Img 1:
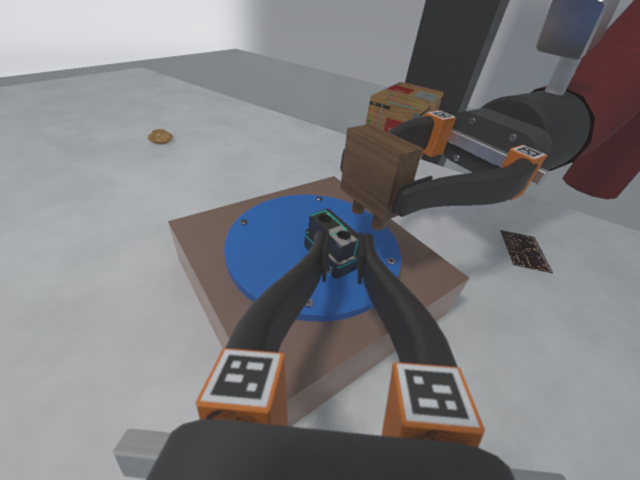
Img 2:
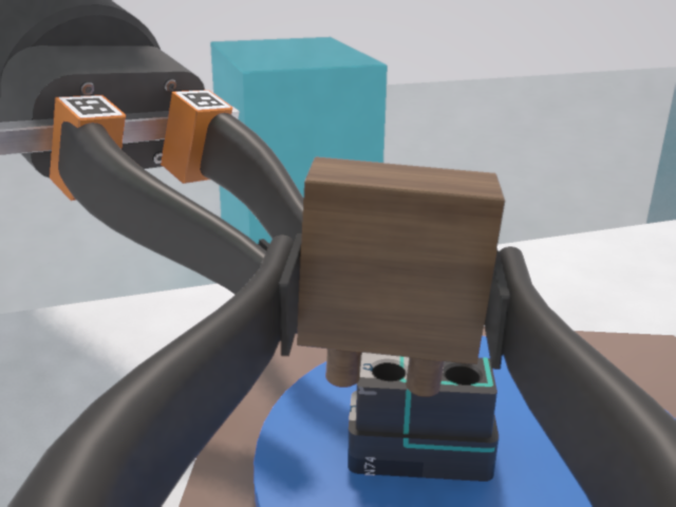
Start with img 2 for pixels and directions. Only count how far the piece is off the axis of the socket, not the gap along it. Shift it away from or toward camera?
Away
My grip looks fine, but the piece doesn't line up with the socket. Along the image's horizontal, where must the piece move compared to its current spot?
To the right of it.
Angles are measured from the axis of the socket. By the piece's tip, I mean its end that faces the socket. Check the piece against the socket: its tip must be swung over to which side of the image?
Right
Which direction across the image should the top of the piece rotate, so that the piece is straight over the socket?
Left
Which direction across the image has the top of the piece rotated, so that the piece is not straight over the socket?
Right
